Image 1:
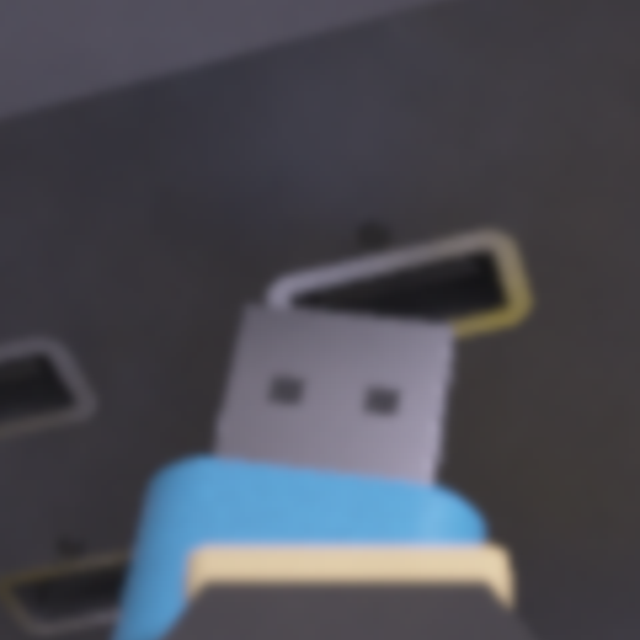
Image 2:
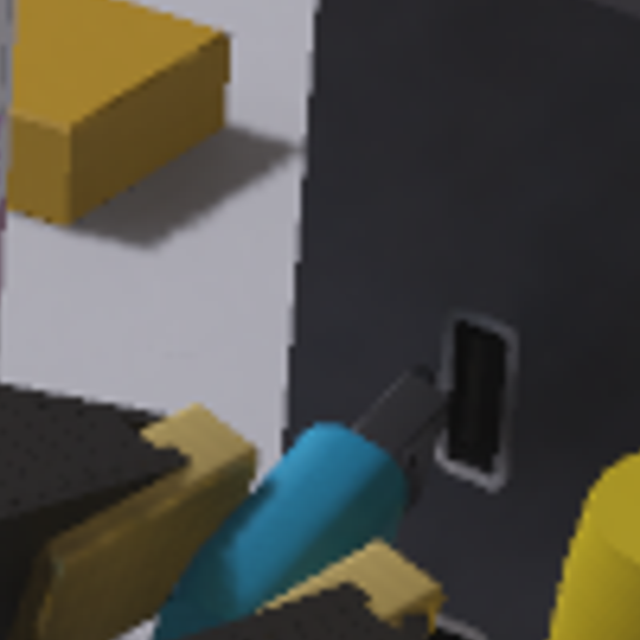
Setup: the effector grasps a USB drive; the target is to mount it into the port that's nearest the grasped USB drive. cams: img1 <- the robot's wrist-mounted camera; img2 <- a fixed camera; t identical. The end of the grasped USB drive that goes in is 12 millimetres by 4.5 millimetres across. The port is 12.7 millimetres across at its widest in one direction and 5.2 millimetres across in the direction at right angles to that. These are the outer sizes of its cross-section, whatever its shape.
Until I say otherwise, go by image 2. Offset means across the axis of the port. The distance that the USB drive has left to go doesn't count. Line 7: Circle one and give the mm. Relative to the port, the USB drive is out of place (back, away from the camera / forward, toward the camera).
Back, away from the camera, 3.5 mm
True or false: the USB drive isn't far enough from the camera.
False
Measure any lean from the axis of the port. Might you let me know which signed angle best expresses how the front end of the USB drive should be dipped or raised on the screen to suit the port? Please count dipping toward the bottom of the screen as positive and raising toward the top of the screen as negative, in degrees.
+13°
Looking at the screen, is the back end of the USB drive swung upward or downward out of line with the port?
downward
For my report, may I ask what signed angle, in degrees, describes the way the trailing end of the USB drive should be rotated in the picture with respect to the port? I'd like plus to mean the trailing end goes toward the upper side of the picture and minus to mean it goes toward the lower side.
+13°
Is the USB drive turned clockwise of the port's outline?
Yes.
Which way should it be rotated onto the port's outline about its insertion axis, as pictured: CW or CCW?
CCW
